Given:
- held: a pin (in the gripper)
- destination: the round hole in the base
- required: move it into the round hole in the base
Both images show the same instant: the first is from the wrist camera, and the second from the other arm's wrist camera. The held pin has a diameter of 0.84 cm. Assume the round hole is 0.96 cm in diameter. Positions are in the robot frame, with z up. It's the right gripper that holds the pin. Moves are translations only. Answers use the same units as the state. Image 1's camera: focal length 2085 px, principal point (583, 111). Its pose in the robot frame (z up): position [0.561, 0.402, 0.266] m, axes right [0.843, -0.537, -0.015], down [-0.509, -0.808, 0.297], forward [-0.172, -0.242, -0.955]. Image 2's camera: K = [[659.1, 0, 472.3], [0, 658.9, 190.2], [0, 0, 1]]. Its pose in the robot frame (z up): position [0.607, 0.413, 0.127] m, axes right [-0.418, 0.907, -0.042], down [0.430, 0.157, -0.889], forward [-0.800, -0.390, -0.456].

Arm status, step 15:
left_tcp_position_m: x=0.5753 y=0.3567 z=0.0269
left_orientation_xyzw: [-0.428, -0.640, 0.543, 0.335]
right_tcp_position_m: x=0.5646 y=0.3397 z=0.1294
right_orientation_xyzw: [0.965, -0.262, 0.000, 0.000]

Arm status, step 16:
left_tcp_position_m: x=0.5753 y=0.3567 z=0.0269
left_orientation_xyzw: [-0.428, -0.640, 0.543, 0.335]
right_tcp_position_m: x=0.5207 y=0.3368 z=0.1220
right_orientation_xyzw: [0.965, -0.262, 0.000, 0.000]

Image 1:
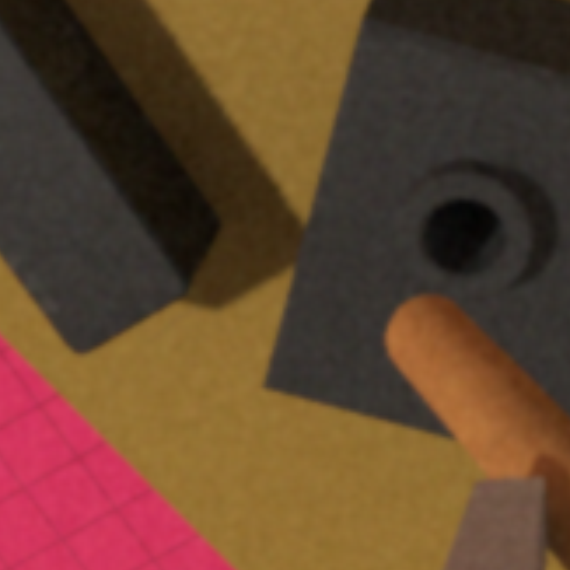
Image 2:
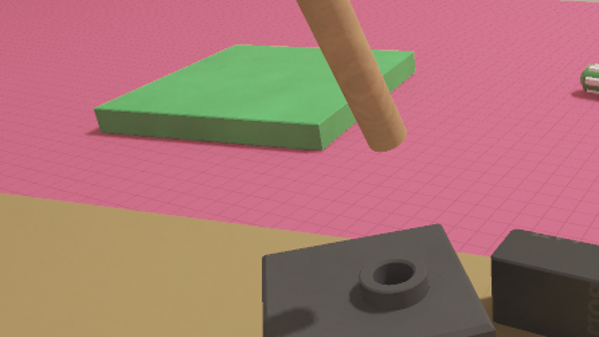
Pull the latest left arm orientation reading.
[-0.428, -0.640, 0.543, 0.335]
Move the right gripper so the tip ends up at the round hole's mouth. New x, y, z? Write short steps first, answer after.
Now at x=0.5207 y=0.3368 z=0.1220
Move by x=-0.0004 y=-0.0029 z=-0.0341
x: 0.5207 - 0.0004 = 0.5203
y: 0.3368 - 0.0029 = 0.3339
z: 0.1220 - 0.0341 = 0.0879
So: x=0.5203 y=0.3339 z=0.0879
